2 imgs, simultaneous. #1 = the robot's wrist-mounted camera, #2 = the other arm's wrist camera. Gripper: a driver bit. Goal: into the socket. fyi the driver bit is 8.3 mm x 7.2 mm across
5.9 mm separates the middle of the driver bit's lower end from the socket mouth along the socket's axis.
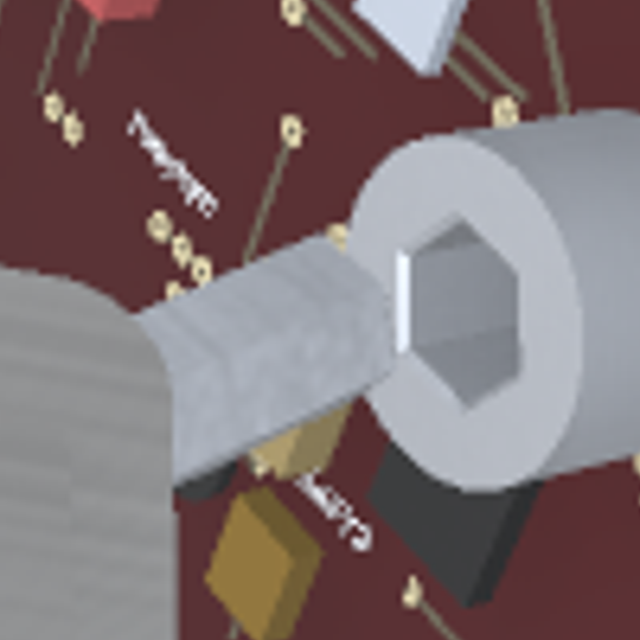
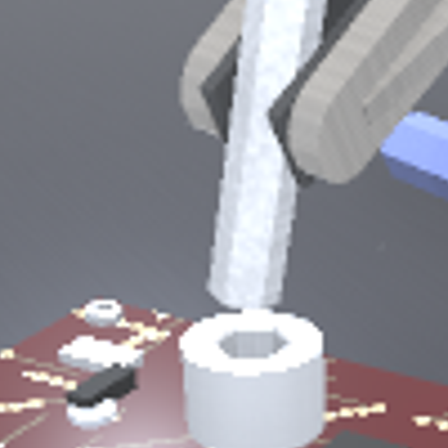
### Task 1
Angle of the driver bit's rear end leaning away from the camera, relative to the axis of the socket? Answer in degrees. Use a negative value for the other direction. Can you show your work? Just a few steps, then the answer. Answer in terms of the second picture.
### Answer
If it were straight, the driver bit would be seen about 66° from end-on
It's seen about 69° from end-on
Its rear end leans 69 - 66 = 3° further from the camera, so its tip points nearer to the camera
Final answer: 3

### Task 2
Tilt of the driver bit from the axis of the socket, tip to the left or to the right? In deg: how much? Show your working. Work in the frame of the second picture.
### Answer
Tip at [243, 300]
30 mm back along its center line: [280, 39]
If it were straight, that would be at [229, 38]
The difference has a component of 50.9 px to the right
At about 9.46 px/mm, that's 50.9 / 9.46 = 5.4 mm
Its rear end leans asin(5.4 / 30) = 10° that way, so its tip points to the left
Final answer: 10 degrees left

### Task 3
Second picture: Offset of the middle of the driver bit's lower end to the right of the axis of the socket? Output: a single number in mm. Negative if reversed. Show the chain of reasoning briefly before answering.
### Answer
Tip at [243, 300], socket at [252, 341]
Gap along the axis ≈ 5.9 mm
Pushed straight in, it lands at [245, 345]
Its miss has a component of 7.1 px to the left
Scale that way ≈ 8.49 px/mm
Offset = 7.1 / 8.49 = 0.8 mm
Final answer: -0.8

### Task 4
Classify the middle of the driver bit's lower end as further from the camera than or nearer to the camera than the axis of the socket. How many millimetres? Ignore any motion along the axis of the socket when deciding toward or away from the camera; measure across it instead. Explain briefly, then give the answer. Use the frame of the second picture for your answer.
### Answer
The second picture: tip at [243, 300], socket at [252, 341]
The first picture: tip at [343, 314], socket at [456, 314]
Let g be the gap along the axis, d the offset away from the second picture's camera, and s the offset to the right in the second picture
s ≈ -0.8 mm
In the second picture it looks 4.8 mm out along the axis: 0.9 g + 0.43 d = 4.8
In the first picture it looks 5.1 mm out along the axis: 0.76 g - 0.64 d + 0.13 s = 5.1
Solving: g = 5.9 mm, d = -1.1 mm
Final answer: 1.1 mm nearer
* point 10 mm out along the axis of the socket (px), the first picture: [291, 348]
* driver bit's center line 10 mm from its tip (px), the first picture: [181, 389]
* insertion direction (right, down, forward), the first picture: [0.79, -0.17, 0.60]
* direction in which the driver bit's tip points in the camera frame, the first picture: [0.73, -0.35, 0.59]
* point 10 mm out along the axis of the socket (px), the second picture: [248, 262]
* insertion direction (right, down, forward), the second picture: [-0.02, 0.84, 0.54]
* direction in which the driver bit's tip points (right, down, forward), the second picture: [-0.19, 0.86, 0.48]
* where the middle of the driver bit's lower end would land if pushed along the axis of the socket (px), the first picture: [439, 295]

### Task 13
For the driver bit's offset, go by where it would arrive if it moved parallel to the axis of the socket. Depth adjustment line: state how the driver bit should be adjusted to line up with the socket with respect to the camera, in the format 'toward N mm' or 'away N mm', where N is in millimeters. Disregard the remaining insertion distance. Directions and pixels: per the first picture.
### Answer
toward 1.0 mm

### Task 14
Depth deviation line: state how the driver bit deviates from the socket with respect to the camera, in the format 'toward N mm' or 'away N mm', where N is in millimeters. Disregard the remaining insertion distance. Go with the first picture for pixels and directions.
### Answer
away 1.0 mm
